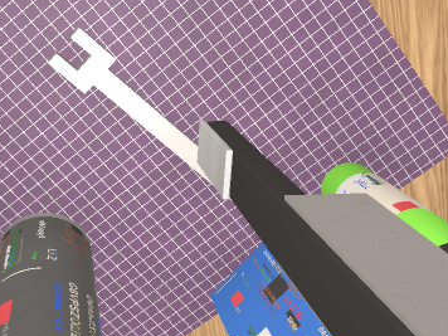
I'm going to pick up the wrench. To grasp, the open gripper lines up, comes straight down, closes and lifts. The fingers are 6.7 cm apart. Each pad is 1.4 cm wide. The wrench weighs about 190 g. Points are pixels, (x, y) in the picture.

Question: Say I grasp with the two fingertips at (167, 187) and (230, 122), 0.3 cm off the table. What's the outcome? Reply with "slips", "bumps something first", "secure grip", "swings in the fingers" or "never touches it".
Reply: secure grip
